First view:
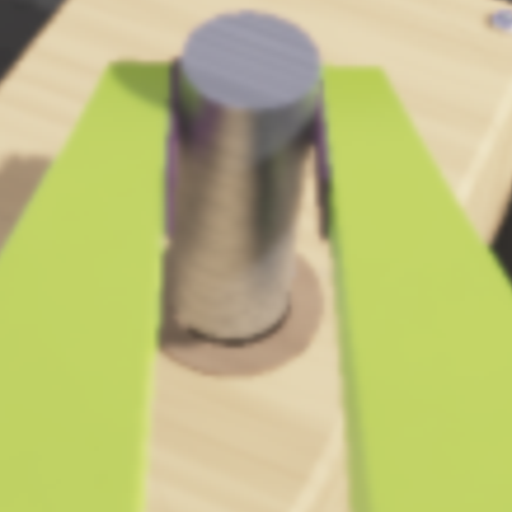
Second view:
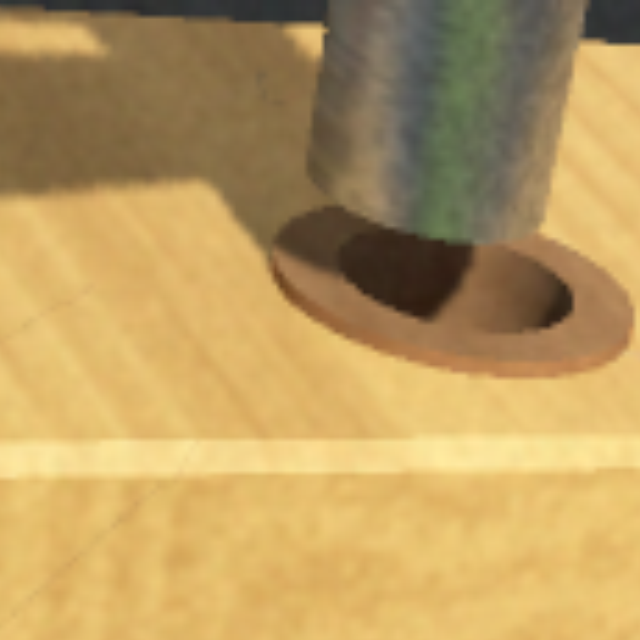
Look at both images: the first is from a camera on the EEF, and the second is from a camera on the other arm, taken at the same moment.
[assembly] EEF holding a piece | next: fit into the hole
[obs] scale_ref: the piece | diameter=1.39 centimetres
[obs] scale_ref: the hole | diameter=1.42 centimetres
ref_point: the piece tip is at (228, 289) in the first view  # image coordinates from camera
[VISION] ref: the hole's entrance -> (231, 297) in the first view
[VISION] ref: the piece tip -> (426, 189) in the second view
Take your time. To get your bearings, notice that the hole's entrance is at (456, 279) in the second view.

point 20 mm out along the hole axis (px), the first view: (239, 187)
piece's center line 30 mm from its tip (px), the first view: (247, 106)
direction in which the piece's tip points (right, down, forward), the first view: [-0.03, 0.75, 0.66]
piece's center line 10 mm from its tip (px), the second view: (455, 18)
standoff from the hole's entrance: 6 mm
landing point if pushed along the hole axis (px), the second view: (412, 284)
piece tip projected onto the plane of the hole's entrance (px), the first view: (226, 319)
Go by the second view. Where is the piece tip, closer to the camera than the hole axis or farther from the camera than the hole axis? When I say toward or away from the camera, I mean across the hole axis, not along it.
closer
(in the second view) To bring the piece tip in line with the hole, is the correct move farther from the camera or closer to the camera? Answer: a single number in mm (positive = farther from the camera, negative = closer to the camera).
2
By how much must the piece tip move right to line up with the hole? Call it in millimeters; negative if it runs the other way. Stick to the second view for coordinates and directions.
2
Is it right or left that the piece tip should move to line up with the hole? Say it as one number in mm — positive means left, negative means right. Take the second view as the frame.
-2
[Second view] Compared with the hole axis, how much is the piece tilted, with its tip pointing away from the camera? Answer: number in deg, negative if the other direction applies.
0
